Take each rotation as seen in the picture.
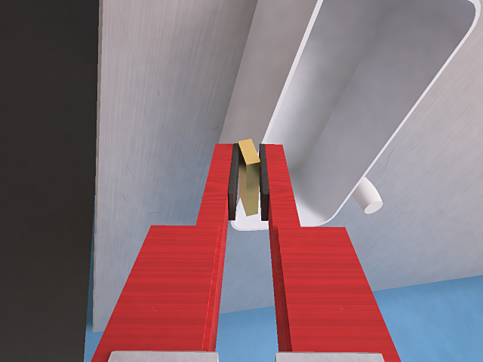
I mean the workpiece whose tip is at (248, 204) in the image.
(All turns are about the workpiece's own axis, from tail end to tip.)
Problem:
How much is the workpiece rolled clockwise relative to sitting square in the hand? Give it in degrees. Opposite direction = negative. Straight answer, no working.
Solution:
-16
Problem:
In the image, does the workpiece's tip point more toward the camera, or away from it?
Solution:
away
